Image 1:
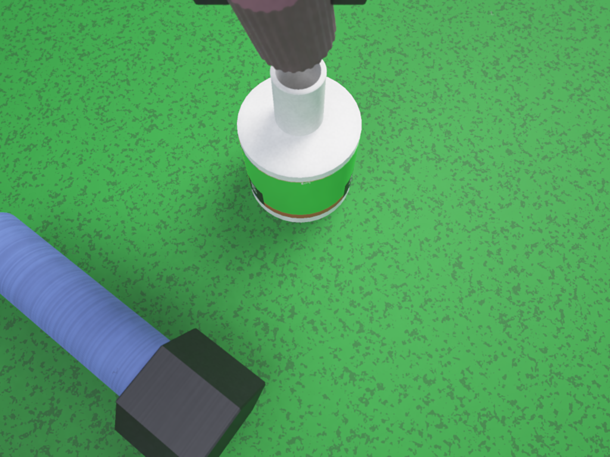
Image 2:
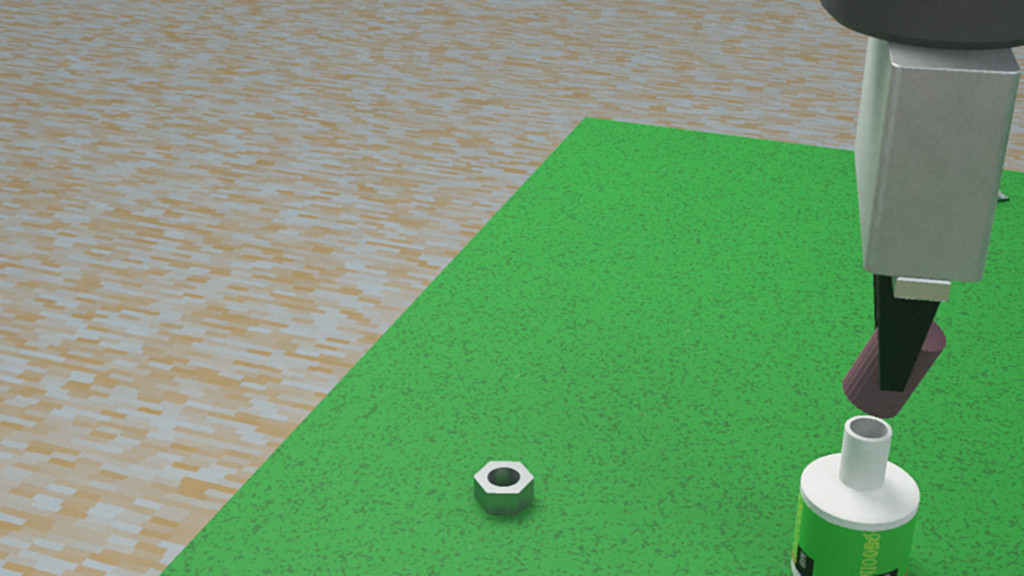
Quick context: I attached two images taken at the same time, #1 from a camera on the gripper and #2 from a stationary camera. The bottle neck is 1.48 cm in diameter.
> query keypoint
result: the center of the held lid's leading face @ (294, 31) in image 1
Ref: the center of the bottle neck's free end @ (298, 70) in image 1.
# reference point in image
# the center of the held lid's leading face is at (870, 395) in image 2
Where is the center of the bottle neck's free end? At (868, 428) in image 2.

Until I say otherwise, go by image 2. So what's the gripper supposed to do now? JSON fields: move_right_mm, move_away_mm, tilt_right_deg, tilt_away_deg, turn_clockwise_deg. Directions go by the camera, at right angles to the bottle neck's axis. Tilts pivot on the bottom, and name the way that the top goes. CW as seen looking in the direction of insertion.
{"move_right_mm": 0.8, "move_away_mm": 0.9, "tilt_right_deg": -20, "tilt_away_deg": 5, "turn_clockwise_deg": 0}
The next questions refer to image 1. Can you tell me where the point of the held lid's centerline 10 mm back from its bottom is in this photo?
(287, 10)
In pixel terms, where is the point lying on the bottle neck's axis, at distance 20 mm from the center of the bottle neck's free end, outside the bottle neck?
(297, 9)
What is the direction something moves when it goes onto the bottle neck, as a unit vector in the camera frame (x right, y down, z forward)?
[0.00, 0.36, 0.93]
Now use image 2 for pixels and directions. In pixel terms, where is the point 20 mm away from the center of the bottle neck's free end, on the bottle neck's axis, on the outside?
(876, 375)
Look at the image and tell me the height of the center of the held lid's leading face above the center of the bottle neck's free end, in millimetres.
13
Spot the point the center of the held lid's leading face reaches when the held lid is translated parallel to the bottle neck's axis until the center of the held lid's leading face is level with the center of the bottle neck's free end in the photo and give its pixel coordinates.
(865, 429)
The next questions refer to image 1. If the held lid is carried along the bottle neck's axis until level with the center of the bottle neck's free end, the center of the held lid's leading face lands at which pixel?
(295, 67)
